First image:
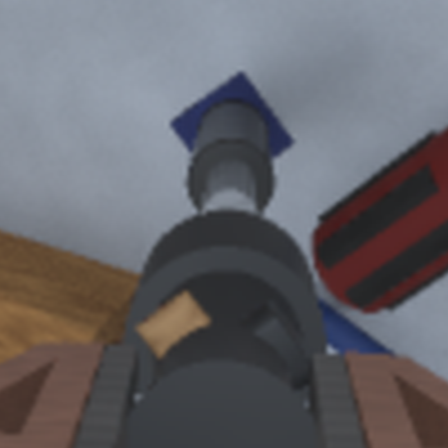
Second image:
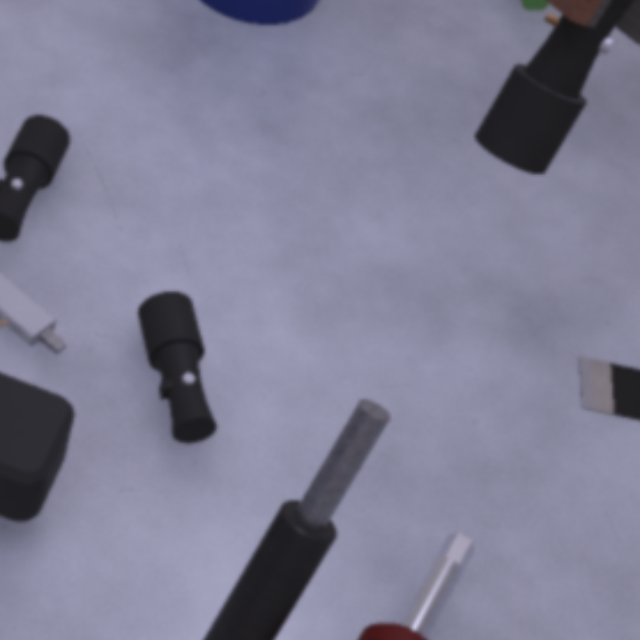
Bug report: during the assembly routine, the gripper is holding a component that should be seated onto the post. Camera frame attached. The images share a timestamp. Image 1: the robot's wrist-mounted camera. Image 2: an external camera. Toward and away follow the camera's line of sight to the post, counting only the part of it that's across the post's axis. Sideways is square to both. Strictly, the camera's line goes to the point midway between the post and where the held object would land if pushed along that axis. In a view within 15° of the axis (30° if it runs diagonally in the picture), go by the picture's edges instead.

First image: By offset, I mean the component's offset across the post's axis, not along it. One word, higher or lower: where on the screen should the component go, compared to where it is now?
lower
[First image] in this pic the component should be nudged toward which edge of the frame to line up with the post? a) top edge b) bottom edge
b
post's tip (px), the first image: (229,218)
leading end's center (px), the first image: (226,295)
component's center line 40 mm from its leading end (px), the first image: (221,428)
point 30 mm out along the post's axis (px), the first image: (227,260)
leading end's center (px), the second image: (509,154)
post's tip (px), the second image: (374,409)
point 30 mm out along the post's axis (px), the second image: (435,307)
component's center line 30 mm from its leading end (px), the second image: (577,38)
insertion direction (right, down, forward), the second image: [-0.40, 0.84, 0.36]
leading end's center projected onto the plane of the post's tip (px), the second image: (366,397)
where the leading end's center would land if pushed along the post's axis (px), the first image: (231,186)
